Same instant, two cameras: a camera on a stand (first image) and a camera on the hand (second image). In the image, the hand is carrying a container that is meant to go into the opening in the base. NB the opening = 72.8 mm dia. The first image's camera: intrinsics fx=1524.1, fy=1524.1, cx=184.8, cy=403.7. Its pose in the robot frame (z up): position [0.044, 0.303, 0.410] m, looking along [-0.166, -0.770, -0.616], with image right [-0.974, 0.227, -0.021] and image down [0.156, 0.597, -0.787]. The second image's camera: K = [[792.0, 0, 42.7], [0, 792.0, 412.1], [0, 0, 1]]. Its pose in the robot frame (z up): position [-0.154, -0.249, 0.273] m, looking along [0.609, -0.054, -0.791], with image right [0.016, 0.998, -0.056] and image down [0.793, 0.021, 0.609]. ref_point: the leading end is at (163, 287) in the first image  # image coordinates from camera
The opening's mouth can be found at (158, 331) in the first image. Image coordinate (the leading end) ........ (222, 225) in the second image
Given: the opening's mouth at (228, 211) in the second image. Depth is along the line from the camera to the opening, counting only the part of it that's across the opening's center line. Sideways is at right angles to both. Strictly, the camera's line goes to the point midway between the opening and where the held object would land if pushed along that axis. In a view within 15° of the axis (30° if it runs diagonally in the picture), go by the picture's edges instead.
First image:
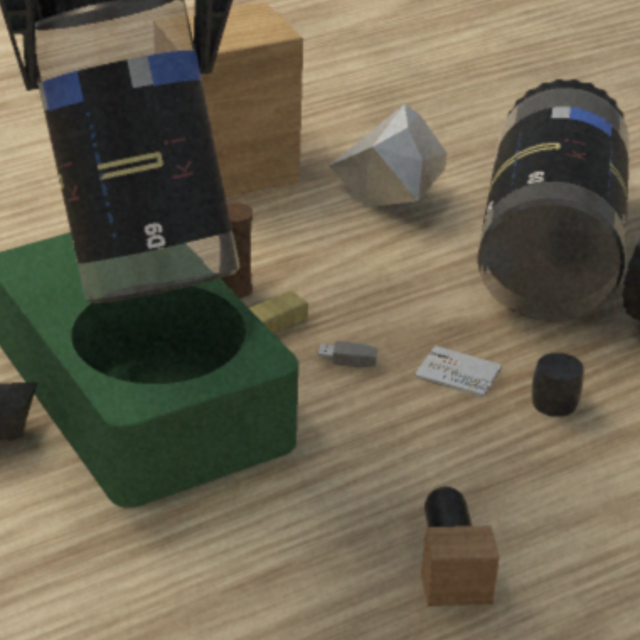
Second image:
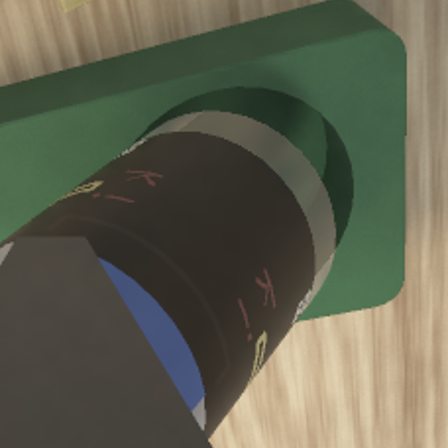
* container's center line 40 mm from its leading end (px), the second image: (154, 292)
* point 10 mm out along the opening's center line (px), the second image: (233, 225)
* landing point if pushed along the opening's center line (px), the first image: (164, 323)
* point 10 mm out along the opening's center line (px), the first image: (157, 311)
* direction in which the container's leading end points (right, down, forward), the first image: [0.21, 0.97, 0.14]
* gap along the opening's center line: 18.3 mm
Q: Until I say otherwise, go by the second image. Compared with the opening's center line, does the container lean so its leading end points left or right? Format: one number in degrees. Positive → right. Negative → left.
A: 30
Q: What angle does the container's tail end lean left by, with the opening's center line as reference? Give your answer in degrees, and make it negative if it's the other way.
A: 30
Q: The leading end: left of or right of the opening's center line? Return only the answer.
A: left
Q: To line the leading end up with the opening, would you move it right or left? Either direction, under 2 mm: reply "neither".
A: right
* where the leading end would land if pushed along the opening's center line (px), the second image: (214, 199)
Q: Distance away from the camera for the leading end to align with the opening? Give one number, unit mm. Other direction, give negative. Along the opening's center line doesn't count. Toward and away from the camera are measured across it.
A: 5.3
